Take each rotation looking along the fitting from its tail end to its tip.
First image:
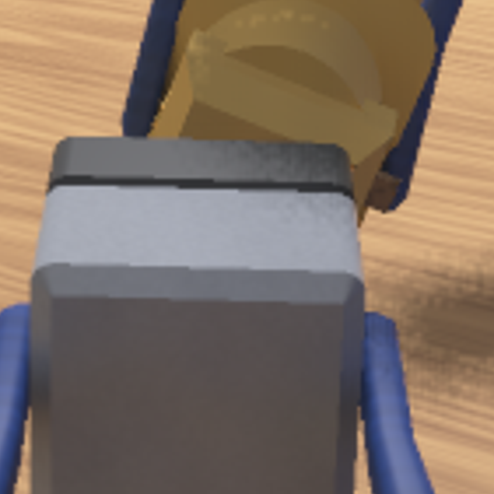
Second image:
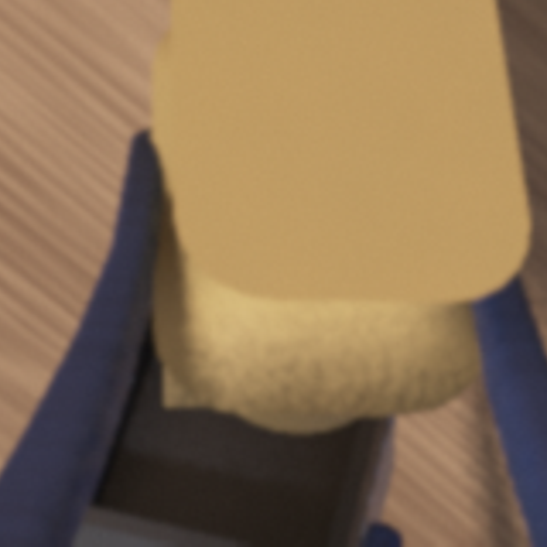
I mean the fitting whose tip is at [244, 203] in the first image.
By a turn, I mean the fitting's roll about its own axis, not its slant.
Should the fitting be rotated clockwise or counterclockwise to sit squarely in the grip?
Clockwise
